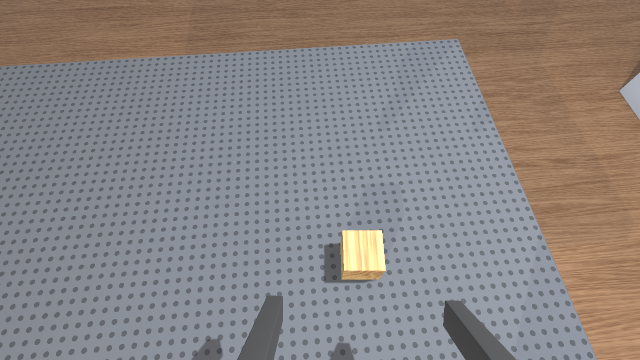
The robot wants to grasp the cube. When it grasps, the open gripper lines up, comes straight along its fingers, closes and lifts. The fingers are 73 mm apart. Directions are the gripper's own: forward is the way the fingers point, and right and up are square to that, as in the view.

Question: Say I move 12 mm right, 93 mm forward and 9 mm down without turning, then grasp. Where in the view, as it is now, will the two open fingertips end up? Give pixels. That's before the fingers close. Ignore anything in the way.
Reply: (315, 258) and (414, 260)

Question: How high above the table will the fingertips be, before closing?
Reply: 13 mm

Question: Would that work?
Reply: Yes

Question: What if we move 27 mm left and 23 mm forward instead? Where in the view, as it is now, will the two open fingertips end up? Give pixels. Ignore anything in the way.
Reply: (237, 285) and (376, 289)

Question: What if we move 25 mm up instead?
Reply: (283, 255) and (447, 260)

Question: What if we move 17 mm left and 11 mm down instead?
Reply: (246, 331) and (405, 335)

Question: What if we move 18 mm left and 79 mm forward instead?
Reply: (272, 251) and (377, 254)

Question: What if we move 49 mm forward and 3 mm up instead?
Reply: (293, 263) and (414, 266)
